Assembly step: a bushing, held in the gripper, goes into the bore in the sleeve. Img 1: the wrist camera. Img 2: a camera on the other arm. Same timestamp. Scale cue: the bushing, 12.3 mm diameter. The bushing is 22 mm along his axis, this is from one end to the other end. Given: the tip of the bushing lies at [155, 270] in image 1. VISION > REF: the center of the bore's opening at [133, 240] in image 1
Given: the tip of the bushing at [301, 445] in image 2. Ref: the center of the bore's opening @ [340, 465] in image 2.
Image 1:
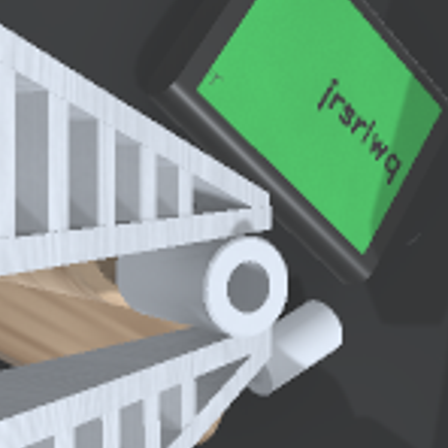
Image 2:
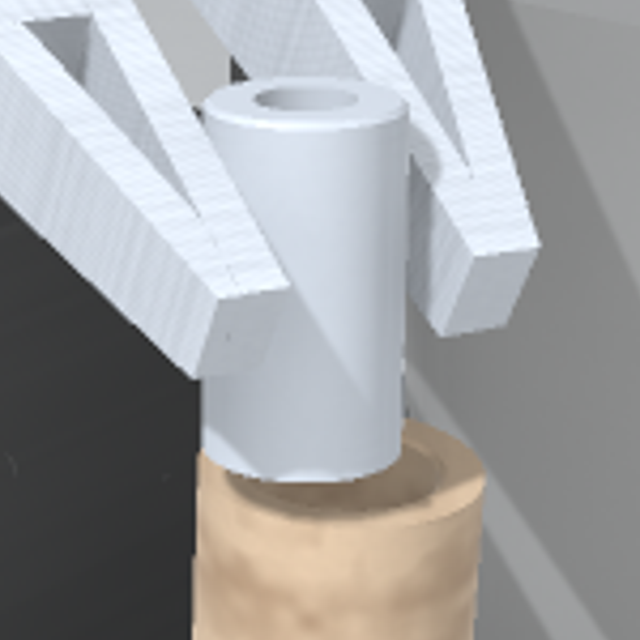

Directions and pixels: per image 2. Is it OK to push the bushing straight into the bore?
No. Tilt the bushing's rear end 3 degrees closer to the camera, pivoting on its tip. Shift the bushing 2.5 mm right and 3.6 mm farther from the camera. Then push it straight in.
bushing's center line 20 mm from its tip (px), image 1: [238, 285]
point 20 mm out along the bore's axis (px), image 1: [220, 251]
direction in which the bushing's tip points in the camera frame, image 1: [-0.63, 0.00, 0.78]
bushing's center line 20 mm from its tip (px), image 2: [305, 134]
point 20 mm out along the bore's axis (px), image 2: [356, 168]
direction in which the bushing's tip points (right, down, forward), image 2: [0.03, 0.95, 0.30]
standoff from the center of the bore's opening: 2.8 mm
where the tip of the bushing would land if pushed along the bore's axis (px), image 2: [299, 486]
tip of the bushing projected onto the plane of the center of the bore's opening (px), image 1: [144, 269]
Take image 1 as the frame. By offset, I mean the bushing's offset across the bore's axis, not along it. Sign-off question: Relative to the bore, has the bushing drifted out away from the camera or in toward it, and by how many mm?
Out away from the camera, 2.4 mm
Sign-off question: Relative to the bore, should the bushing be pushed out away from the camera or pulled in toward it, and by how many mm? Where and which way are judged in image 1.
In toward the camera, 2.4 mm
